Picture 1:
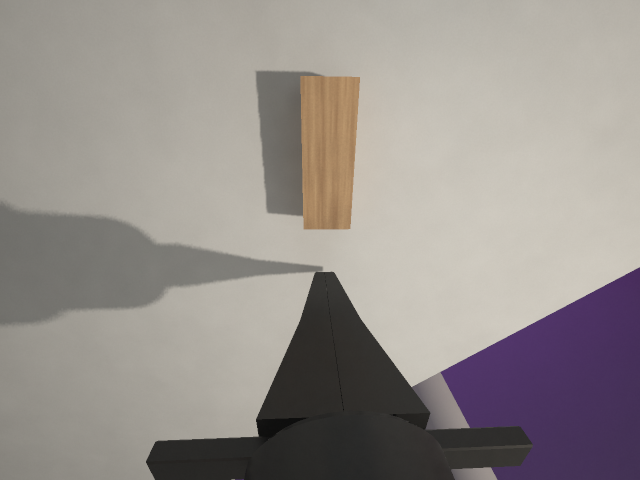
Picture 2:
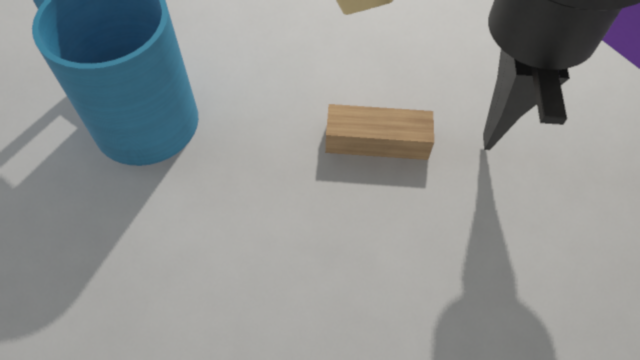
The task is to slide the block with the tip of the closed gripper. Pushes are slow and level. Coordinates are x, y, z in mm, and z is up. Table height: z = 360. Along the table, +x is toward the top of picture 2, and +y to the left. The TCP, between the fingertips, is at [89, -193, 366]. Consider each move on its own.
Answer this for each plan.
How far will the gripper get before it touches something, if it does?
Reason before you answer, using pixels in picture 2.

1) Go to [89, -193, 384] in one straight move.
Path of the gripper's tip: [485, 143] to [492, 128]
Height above the table: 6 mm to 24 mm
Nothing is in the way.
Answer: All the way

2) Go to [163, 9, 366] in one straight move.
Path of the gripper's tip: [485, 143] to [211, 62]
Height above the table: 6 mm to 6 mm
After 39 mm, a finger hits the block at [432, 113].
Answer: About 39 mm
